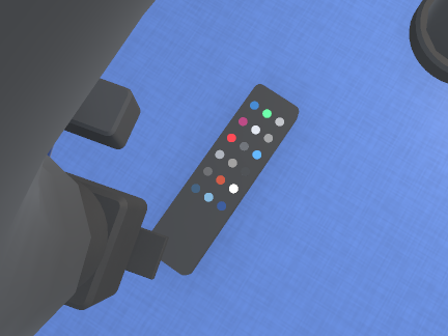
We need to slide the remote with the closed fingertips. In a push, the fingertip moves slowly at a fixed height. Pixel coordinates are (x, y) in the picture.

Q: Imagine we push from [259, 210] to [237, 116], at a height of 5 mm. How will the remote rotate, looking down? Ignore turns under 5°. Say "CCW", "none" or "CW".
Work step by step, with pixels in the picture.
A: In the picture, it goes mostly up.
The center of mass is at [224, 177].
The push's line passes right of the center of mass.
Pushing up, right of the center of mass, turns it counterclockwise.
Answer: CCW
